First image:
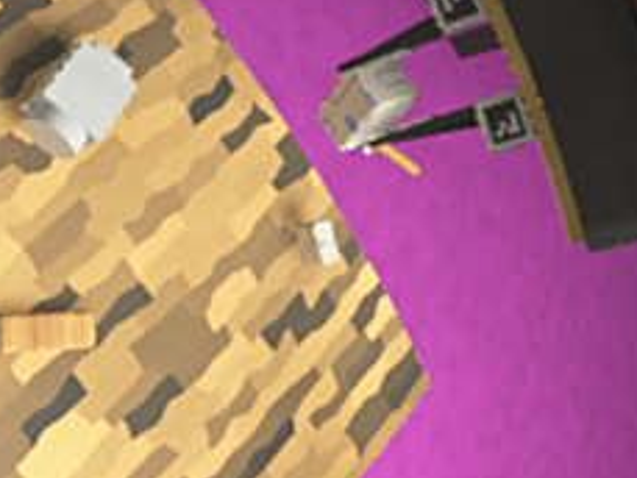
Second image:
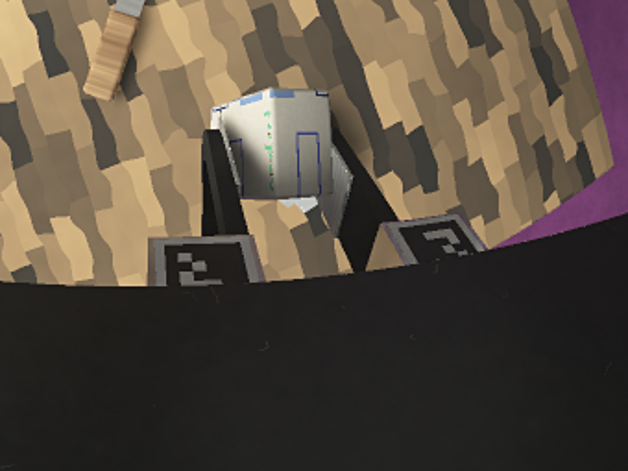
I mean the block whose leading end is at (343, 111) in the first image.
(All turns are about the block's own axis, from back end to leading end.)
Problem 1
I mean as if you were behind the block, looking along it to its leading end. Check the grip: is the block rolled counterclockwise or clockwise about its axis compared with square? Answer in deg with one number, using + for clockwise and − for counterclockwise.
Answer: 18.5
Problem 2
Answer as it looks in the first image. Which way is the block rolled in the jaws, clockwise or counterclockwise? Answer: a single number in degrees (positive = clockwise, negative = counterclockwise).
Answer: -18.5
